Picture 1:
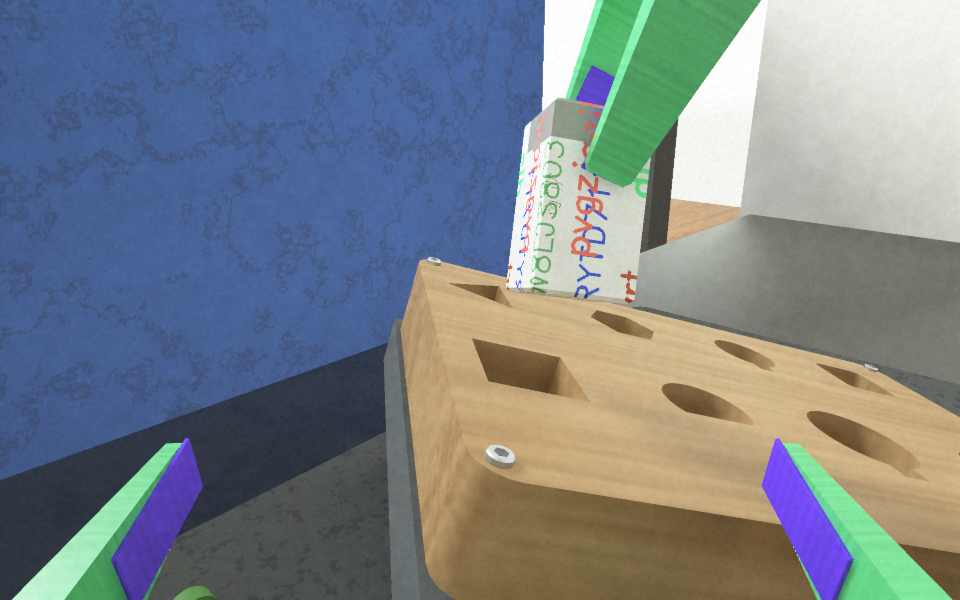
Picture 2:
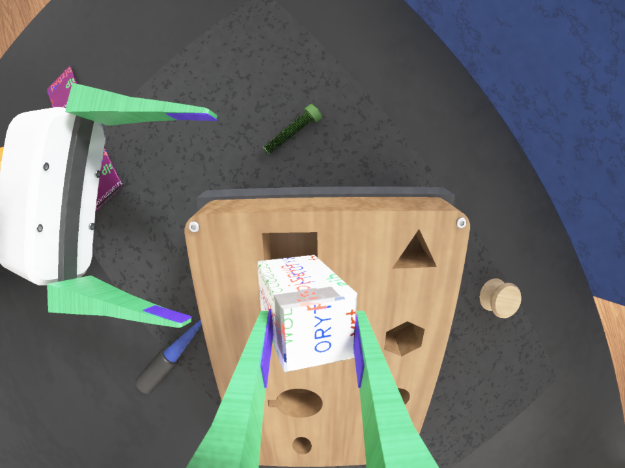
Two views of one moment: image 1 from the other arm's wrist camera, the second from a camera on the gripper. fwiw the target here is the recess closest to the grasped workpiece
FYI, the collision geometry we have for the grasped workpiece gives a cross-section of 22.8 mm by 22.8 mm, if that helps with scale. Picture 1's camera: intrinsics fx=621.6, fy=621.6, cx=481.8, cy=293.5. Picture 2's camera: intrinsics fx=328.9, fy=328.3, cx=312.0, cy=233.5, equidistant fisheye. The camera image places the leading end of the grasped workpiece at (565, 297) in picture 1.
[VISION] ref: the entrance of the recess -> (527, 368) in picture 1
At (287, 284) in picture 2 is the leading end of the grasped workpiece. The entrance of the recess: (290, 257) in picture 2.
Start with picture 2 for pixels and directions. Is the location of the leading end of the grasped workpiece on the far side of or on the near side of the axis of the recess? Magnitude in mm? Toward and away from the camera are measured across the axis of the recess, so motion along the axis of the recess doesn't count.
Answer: far side, 3.1 mm
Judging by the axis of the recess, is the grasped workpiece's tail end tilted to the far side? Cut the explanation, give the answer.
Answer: no
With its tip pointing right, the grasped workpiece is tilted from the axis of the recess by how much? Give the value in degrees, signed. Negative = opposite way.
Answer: -17
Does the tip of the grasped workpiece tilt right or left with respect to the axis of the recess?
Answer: left
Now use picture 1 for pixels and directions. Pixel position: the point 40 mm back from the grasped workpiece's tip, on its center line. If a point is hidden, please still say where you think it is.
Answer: (585, 124)
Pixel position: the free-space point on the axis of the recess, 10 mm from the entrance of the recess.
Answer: (540, 329)
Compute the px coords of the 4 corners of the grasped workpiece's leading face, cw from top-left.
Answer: (510, 291), (535, 292), (628, 303), (591, 301)
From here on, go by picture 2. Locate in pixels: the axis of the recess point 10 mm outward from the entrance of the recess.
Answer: (289, 267)
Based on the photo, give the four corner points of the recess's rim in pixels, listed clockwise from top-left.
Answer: (262, 232), (317, 232), (317, 281), (265, 281)
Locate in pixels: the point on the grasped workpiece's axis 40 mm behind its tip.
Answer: (319, 333)
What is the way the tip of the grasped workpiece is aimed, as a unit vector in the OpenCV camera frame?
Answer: [-0.31, -0.23, 0.92]
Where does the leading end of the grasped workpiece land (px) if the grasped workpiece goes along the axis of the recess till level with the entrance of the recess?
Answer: (289, 263)
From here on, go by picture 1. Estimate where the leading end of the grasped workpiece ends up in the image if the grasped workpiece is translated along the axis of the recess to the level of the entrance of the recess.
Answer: (540, 371)
